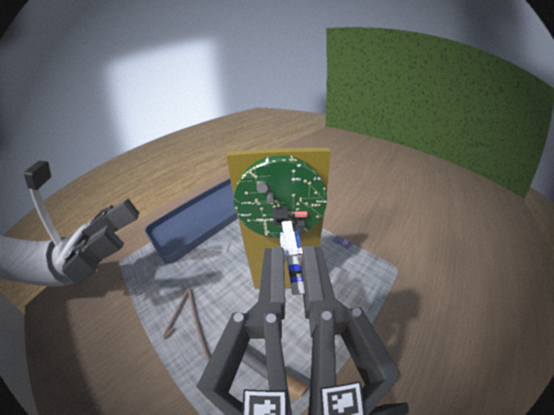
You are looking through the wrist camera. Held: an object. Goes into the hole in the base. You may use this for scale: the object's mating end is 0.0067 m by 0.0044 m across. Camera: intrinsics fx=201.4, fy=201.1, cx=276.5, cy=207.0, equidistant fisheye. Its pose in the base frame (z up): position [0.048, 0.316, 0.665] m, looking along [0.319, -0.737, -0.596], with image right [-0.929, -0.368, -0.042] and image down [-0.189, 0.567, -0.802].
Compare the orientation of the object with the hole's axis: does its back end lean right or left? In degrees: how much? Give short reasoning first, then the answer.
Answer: Tip at (286, 223)
50 mm back along its center line: (297, 288)
If it were straight, that would be at (290, 281)
The difference has a component of 8.1 px right
At about 1.72 px/mm, that's 8.1 / 1.72 = 4.7 mm
Its back end leans asin(4.7 / 50) = 5° that way, so its tip points left
=> right, 5°

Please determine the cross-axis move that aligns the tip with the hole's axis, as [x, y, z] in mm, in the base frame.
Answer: [3.8, 1.5, -0.9]

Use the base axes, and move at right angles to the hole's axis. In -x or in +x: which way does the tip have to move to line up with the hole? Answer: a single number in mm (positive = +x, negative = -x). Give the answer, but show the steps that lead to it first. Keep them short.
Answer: Move right ≈ -4.2 mm, along [-0.93, -0.37, 0.01]
Move away from the camera ≈ 0.8 mm, along [-0.01, -0.01, -1.00]
x: -4.2 × -0.93 + 0.8 × -0.01 = 3.9 mm
=> 3.9

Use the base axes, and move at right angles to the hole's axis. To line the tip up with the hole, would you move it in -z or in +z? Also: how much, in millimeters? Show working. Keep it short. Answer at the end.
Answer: Move right ≈ -4.2 mm, along [-0.93, -0.37, 0.01]
Move away from the camera ≈ 0.8 mm, along [-0.01, -0.01, -1.00]
z: -4.2 × 0.01 + 0.8 × -1.0 = -0.8 mm
=> -z, 0.8 mm

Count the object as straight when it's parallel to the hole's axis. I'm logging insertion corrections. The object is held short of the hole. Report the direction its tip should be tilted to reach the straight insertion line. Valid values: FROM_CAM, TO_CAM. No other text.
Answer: FROM_CAM

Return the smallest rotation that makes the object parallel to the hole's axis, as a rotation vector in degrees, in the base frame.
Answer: [12, 5, -6]

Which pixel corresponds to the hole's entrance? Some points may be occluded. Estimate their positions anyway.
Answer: (281, 221)

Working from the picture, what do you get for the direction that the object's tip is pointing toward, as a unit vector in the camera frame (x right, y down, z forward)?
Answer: [-0.11, -0.75, 0.65]

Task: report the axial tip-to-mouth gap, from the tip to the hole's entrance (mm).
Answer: 3.5 mm

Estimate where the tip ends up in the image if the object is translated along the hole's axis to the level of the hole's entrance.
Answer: (286, 220)

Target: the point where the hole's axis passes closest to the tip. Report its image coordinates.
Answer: (281, 224)
